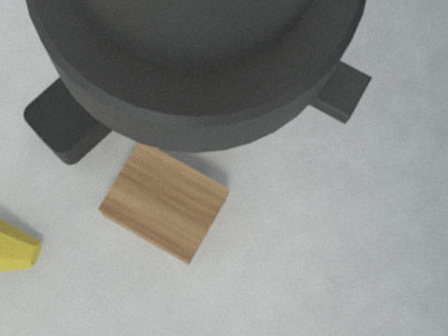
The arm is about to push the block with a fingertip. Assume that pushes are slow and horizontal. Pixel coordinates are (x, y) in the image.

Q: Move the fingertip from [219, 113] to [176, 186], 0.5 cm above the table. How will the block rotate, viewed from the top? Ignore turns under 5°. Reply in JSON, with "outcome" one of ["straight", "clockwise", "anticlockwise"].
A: {"outcome": "straight"}

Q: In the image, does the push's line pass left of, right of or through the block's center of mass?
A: Through it

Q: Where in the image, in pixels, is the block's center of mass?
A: [164, 203]
